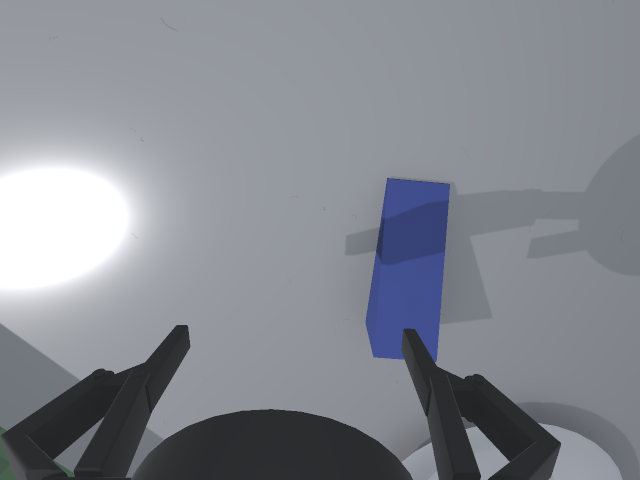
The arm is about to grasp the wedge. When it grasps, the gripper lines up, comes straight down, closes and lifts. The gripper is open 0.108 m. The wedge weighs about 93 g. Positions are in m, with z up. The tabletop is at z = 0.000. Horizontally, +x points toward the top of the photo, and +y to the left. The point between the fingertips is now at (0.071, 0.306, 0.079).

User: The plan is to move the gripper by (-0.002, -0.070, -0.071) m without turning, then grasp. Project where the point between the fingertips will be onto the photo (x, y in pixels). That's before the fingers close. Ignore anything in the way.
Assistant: (401, 281)

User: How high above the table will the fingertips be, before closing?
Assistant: 0.008 m

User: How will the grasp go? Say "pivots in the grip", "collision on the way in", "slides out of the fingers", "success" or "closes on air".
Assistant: success

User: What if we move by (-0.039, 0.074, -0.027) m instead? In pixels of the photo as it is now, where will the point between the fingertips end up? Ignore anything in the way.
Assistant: (179, 366)

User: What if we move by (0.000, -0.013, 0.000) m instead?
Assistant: (322, 338)

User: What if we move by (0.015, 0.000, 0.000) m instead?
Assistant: (295, 312)

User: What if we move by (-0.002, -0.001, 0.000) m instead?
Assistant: (297, 341)
